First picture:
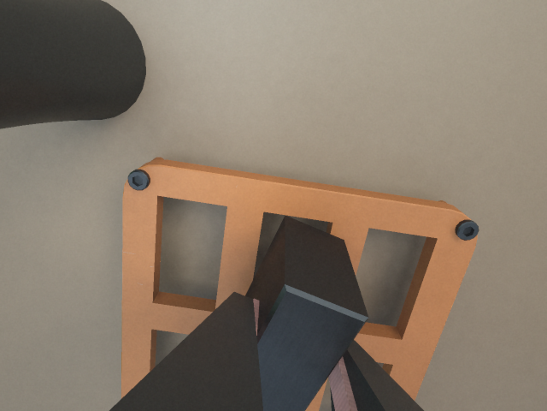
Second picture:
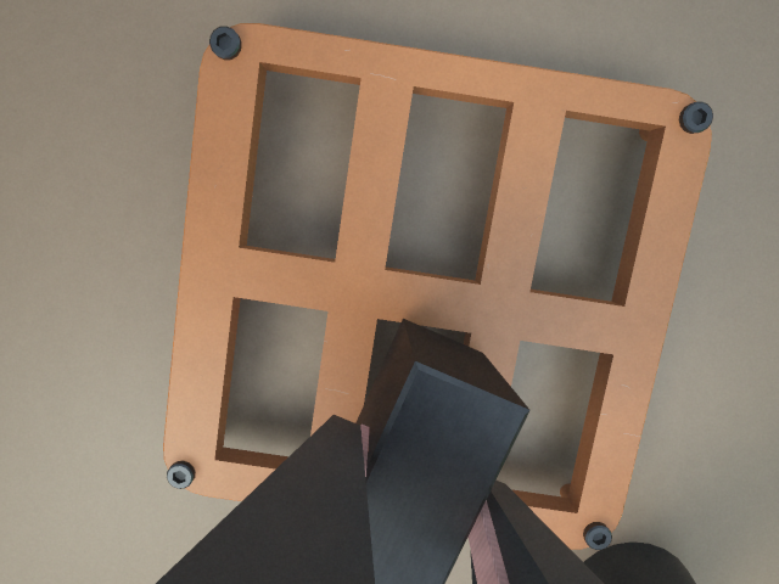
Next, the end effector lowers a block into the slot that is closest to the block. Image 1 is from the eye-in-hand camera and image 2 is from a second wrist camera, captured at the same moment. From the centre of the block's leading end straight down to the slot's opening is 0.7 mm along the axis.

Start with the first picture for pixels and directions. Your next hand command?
Turn the block 15° anticlockwise, as seen from its back end. Then push it straight in.
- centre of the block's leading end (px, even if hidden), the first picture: [288, 274]
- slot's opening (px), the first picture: [287, 272]
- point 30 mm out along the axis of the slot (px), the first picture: [289, 334]
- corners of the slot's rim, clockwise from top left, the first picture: [263, 211], [333, 222], [308, 326], [247, 316]
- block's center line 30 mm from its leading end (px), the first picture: [289, 339]
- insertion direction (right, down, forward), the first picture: [0.04, -0.35, 0.94]
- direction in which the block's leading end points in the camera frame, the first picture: [0.05, -0.37, 0.93]
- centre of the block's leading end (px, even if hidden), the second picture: [408, 408]
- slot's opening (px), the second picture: [410, 408]
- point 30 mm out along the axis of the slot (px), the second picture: [419, 471]
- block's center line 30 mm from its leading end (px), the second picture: [419, 468]
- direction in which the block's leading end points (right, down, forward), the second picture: [-0.01, -0.12, 0.99]
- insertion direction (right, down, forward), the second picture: [0.01, -0.15, 0.99]
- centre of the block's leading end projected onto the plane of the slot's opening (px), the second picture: [408, 407]
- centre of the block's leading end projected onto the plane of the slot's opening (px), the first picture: [288, 273]
